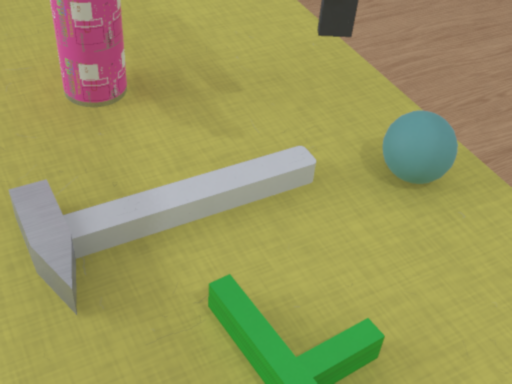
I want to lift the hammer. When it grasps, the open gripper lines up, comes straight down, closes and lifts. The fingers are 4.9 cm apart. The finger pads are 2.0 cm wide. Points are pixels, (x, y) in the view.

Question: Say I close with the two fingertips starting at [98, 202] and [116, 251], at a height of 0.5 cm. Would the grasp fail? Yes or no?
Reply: No
